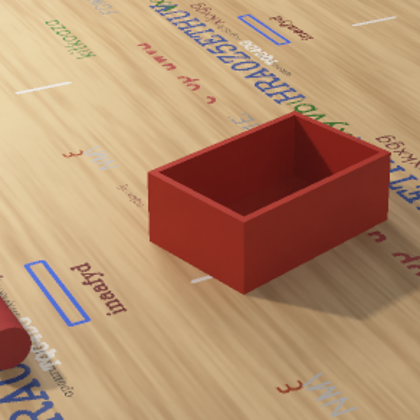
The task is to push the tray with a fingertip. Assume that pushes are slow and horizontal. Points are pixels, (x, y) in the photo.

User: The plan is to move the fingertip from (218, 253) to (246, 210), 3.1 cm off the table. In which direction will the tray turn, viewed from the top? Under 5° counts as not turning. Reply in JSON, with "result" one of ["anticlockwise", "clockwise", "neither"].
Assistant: {"result": "neither"}
